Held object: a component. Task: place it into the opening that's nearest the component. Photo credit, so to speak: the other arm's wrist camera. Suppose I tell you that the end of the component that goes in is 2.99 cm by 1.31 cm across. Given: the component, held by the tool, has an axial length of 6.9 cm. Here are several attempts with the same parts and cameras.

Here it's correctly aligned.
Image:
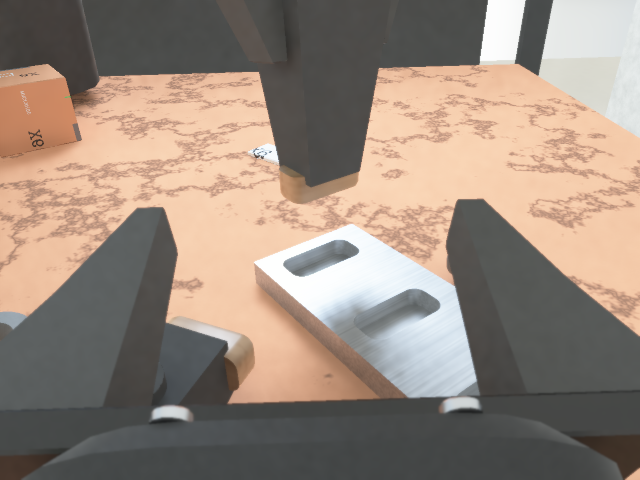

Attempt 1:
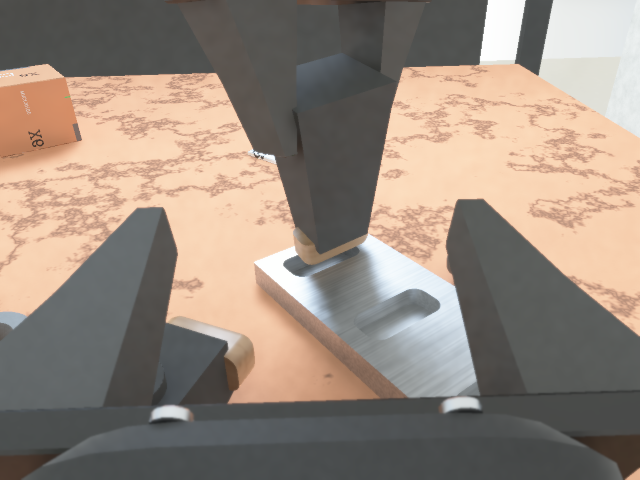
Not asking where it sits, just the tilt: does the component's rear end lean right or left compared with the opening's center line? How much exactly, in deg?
2° left

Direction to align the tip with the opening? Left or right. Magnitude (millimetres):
4.1 mm left

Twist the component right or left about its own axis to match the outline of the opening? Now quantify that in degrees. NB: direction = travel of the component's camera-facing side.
6° right

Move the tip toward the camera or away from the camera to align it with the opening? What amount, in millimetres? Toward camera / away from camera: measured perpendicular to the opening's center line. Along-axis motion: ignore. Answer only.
4.7 mm toward

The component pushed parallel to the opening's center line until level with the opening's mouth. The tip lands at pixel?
(331, 250)

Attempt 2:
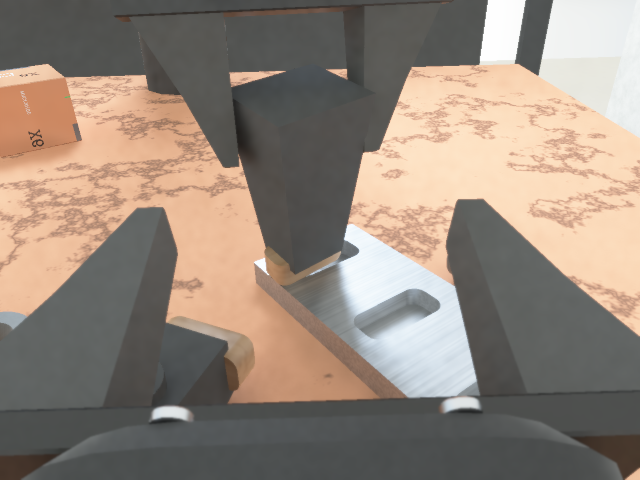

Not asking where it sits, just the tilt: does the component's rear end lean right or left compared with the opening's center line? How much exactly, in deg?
0°

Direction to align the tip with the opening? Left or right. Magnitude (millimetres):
6.9 mm right

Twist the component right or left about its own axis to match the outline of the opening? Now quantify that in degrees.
1° left

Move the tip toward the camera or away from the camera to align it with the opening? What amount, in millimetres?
6.7 mm away

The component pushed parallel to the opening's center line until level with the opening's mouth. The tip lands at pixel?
(304, 267)

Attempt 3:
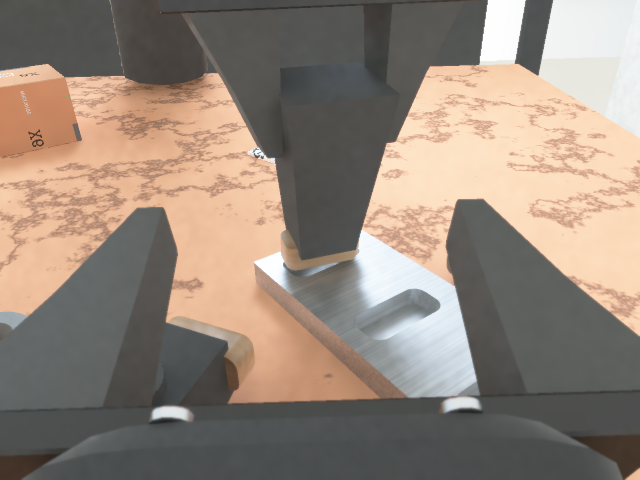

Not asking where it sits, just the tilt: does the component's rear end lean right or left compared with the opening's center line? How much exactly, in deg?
3° right

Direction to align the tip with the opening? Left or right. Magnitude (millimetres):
0.8 mm right

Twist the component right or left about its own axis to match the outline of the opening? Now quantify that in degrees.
16° right

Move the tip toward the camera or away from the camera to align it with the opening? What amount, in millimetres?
2.3 mm away

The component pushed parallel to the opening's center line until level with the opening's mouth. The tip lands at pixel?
(319, 260)

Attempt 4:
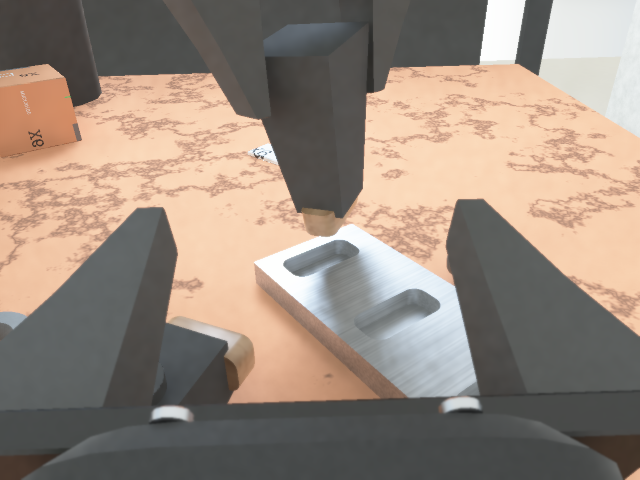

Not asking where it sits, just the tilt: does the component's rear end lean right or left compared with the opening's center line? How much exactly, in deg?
7° left

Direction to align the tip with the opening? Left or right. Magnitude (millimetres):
4.7 mm left

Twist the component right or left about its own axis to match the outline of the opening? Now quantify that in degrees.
29° left

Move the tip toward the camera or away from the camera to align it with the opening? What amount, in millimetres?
9.7 mm toward

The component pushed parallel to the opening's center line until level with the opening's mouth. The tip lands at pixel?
(333, 244)

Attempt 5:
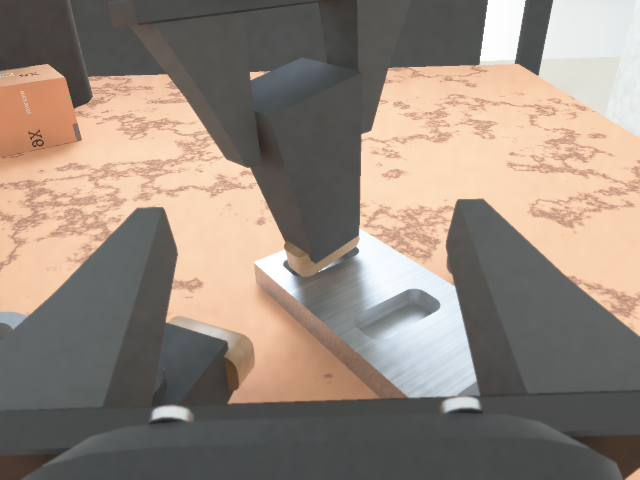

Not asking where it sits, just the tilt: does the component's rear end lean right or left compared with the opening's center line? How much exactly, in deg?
9° left

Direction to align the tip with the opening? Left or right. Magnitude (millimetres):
1.5 mm left

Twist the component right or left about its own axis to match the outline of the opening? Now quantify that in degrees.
2° left

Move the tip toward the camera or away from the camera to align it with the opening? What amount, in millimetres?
2.0 mm away

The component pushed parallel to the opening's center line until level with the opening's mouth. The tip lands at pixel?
(325, 259)

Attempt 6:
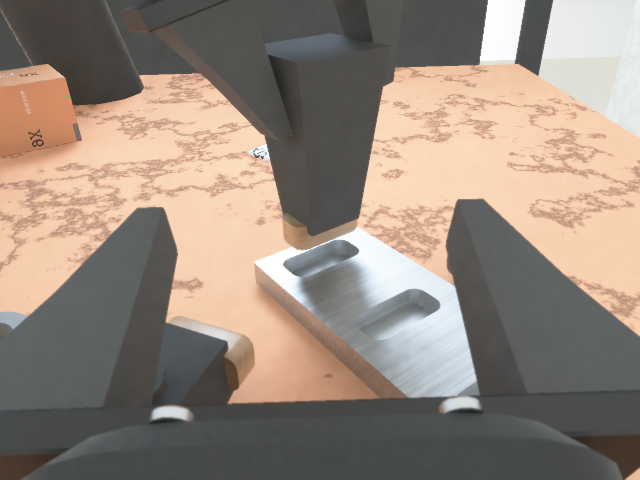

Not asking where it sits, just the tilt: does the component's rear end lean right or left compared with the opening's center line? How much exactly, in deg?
0°

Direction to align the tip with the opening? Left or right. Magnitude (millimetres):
0.1 mm left

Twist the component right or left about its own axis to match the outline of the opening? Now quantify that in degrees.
0°

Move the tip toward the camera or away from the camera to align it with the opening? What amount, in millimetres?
0.3 mm away

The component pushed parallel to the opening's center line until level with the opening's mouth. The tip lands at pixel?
(321, 257)
